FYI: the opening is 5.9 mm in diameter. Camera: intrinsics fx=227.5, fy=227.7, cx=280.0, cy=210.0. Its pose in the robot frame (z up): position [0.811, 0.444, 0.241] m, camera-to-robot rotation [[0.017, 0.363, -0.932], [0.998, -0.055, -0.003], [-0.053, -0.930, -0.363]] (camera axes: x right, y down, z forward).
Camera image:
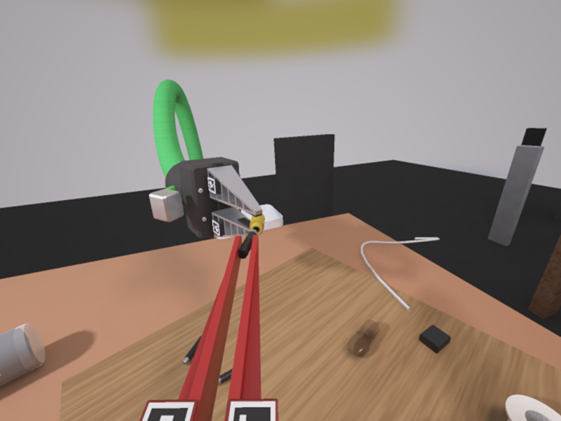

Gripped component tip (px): (254, 232)
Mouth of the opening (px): (256, 229)
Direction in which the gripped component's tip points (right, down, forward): [0.15, -0.39, 0.91]
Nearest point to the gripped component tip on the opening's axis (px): (254, 238)

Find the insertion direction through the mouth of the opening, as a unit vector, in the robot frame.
[-1.00, 0.00, 0.02]

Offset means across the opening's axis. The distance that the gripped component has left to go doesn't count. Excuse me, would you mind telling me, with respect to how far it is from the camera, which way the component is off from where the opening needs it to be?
Too near the camera

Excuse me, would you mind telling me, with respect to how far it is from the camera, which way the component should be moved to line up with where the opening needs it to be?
Farther from the camera

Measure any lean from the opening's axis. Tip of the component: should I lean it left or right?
Left.

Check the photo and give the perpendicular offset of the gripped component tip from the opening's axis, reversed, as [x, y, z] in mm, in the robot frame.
[-0.1, 0.1, -5.5]
